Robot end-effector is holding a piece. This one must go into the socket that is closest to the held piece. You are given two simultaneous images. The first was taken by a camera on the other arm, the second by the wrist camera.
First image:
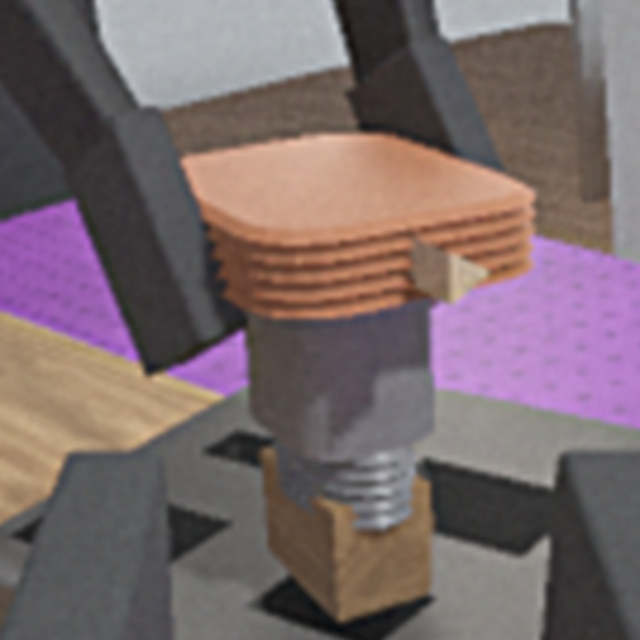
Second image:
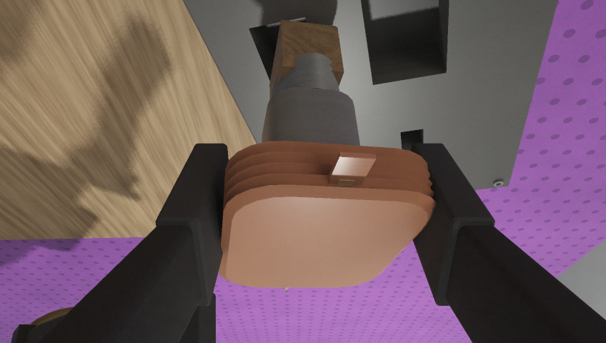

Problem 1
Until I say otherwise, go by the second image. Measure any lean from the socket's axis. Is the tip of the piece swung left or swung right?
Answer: It's swung left.
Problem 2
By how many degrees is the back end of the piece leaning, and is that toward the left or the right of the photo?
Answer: 3°, toward the right.
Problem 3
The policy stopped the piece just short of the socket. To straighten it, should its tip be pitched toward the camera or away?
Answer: Its tip should be pitched away from the camera.
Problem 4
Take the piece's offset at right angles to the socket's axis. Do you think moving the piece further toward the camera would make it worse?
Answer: Yes
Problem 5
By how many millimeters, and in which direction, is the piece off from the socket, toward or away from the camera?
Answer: 3 mm toward the camera
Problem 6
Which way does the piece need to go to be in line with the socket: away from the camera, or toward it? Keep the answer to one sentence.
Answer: It needs to go away from the camera.
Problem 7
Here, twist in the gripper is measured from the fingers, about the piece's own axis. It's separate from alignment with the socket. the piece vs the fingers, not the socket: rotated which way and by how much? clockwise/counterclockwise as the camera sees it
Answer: clockwise, 11°
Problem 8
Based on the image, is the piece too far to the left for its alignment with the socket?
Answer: No
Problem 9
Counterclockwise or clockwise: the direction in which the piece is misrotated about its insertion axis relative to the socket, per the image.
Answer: clockwise
